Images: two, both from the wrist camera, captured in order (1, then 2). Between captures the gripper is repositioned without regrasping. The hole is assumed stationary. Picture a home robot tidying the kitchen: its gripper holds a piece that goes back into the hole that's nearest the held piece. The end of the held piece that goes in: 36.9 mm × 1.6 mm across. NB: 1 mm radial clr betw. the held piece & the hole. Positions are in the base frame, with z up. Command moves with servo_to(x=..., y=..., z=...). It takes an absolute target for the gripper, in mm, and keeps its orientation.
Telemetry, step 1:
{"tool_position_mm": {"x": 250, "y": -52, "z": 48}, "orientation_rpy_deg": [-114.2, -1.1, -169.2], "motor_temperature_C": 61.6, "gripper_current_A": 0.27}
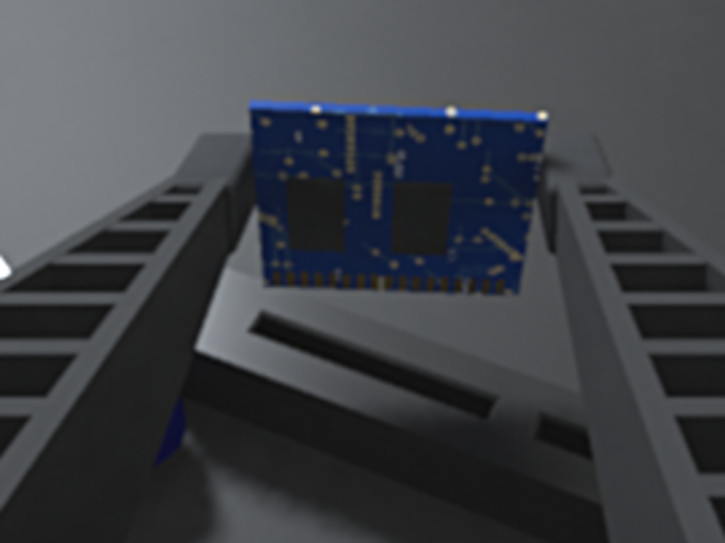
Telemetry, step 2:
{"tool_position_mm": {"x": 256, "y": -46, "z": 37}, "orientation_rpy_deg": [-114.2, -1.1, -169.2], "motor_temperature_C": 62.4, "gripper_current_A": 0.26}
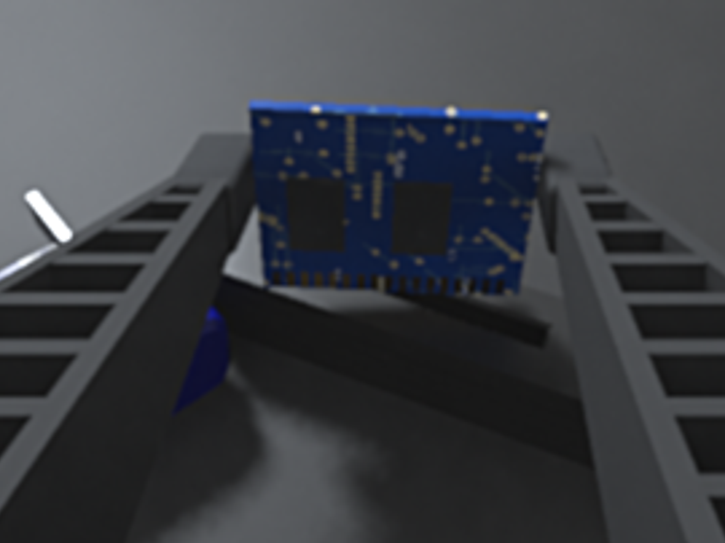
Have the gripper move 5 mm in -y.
servo_to(x=256, y=-51, z=37)
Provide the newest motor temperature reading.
62.4 C
